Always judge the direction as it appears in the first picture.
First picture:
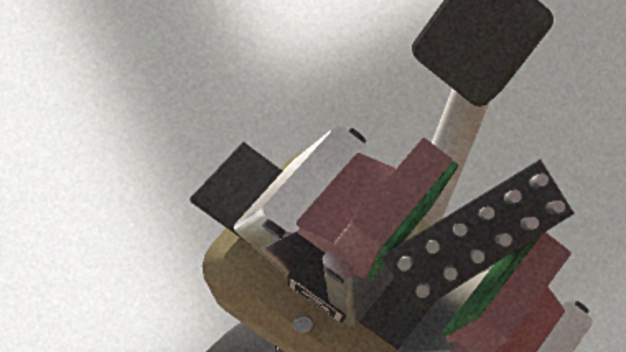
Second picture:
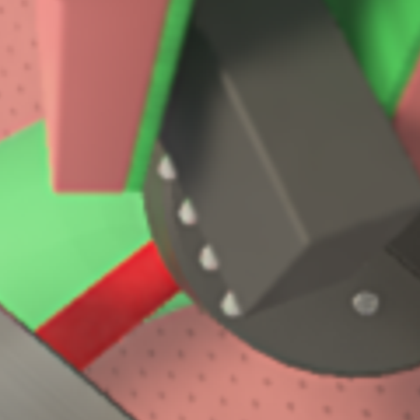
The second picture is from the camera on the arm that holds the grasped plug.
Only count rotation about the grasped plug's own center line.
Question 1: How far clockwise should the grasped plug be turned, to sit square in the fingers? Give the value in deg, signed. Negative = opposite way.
-20
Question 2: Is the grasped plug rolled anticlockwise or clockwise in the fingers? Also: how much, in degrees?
clockwise, 20°
